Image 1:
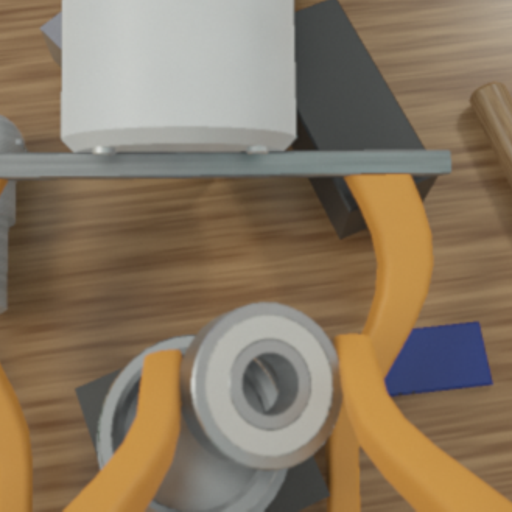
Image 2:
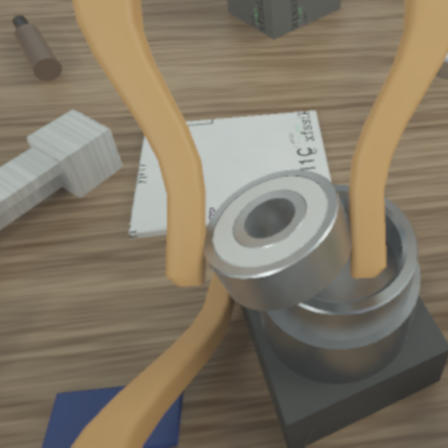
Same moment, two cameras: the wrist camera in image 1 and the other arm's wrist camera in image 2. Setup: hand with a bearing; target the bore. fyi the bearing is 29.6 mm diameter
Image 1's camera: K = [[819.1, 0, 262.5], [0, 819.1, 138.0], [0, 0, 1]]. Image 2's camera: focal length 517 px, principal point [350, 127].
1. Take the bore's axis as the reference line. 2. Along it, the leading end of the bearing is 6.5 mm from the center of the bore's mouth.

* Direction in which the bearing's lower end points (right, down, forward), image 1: [-0.34, 0.30, 0.89]
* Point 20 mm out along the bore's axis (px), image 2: [343, 184]
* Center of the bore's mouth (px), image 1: [192, 428]
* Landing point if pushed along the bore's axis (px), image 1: [251, 390]

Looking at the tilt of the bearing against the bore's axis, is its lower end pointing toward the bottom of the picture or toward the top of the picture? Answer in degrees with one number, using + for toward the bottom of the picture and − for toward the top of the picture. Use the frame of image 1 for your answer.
-6

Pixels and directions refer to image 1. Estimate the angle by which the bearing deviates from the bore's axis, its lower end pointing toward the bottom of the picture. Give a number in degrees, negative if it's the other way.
-6
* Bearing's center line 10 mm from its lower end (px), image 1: [269, 383]
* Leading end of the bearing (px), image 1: [251, 385]

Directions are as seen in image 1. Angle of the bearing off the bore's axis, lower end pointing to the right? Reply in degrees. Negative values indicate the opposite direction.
-19

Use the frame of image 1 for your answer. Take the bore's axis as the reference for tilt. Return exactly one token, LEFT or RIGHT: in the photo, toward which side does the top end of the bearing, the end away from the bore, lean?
RIGHT
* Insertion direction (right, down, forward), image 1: [-0.02, 0.42, 0.91]
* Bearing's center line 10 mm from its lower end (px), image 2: [270, 219]
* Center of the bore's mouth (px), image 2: [340, 241]
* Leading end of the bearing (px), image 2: [287, 250]

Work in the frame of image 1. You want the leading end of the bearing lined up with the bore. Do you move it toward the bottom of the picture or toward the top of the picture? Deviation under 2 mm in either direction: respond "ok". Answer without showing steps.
Down

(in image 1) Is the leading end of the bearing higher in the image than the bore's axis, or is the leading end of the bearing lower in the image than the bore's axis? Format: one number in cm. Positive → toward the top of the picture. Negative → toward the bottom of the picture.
0.74
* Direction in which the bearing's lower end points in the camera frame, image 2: [0.28, 0.78, 0.56]
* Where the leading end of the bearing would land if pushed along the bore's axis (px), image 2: [288, 267]
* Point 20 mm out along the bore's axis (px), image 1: [186, 417]
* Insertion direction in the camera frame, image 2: [-0.04, 0.75, 0.66]

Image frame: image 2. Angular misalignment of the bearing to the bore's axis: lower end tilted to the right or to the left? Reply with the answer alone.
Right

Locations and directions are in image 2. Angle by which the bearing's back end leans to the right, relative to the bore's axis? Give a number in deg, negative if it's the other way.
-18
